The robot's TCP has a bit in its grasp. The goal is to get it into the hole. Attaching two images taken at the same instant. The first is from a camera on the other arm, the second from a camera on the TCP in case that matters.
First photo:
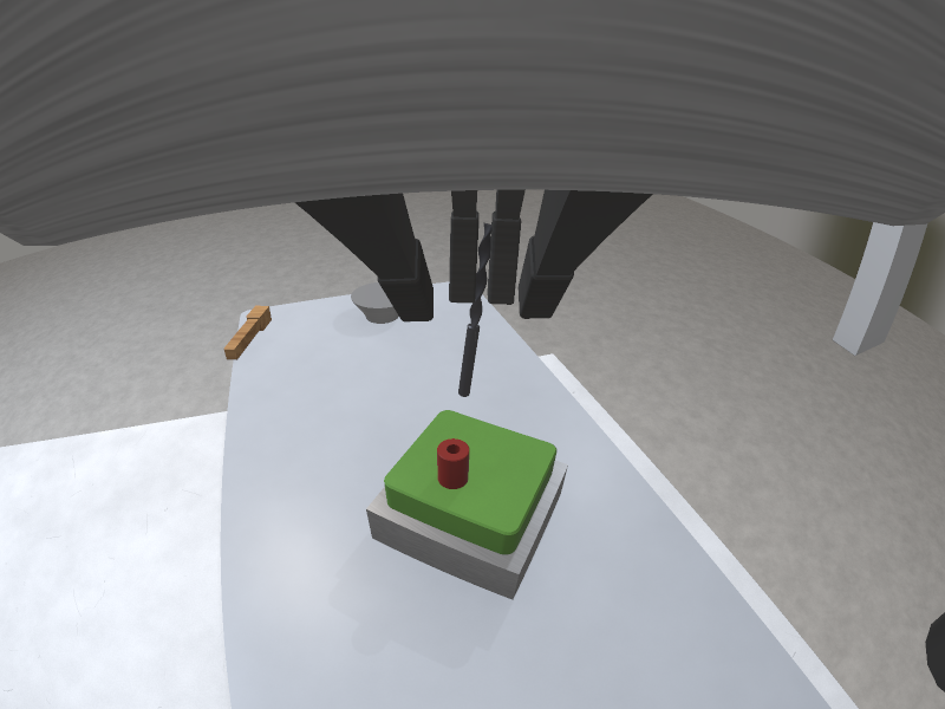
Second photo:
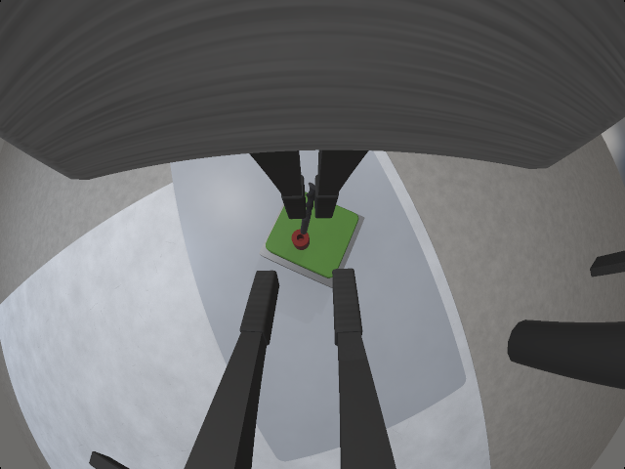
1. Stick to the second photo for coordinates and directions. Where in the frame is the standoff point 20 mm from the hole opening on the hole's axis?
(299, 232)
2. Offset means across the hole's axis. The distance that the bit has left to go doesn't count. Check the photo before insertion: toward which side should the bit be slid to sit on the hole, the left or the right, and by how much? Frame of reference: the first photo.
The left, 3.9 mm
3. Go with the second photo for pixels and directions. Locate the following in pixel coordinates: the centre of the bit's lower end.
(303, 231)
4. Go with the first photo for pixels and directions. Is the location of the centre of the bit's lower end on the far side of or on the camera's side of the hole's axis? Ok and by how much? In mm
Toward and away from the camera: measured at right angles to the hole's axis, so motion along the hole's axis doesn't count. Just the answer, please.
2.5 mm to the camera's side
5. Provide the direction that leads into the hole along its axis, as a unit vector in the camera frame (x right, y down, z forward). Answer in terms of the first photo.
[-0.05, 0.85, 0.53]
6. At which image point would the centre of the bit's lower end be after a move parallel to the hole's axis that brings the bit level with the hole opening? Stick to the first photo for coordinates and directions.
(461, 453)
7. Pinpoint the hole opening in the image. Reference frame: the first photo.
(453, 449)
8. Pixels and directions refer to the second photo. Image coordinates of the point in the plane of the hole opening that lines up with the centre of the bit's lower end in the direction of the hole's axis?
(305, 240)
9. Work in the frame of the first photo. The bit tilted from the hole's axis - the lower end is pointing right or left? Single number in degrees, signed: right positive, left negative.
-5
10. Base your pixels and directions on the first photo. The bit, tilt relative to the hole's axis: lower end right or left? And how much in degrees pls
5° left
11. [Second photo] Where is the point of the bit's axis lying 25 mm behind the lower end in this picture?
(305, 220)
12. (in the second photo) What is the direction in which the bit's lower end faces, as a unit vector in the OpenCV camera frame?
[-0.09, 0.26, 0.96]
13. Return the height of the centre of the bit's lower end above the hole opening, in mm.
34.6
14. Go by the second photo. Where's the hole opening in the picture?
(300, 237)
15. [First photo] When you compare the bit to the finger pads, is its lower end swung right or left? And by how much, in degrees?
5° left
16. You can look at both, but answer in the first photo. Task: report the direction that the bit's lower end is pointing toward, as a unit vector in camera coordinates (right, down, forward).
[-0.14, 0.87, 0.48]
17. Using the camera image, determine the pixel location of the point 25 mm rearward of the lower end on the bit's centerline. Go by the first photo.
(471, 341)
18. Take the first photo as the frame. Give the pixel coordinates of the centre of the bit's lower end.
(463, 394)
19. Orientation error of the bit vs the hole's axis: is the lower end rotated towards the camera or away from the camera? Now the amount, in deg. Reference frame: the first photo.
3° towards
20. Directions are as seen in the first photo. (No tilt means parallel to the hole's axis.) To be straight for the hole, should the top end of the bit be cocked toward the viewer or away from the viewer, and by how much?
Toward the viewer, 3°
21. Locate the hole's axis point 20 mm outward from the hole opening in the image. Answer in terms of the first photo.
(454, 416)
